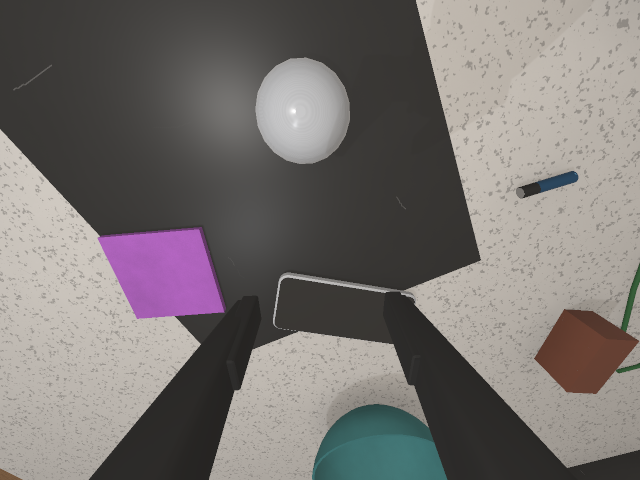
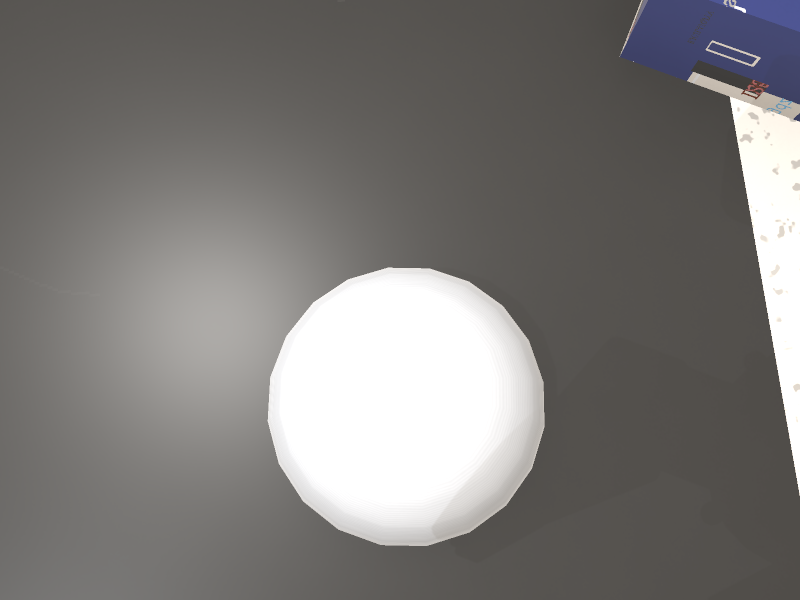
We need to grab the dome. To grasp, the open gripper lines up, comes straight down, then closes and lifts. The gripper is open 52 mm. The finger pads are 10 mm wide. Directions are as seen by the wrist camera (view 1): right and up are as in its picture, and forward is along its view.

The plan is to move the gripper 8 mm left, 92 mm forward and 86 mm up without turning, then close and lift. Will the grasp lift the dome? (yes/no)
no
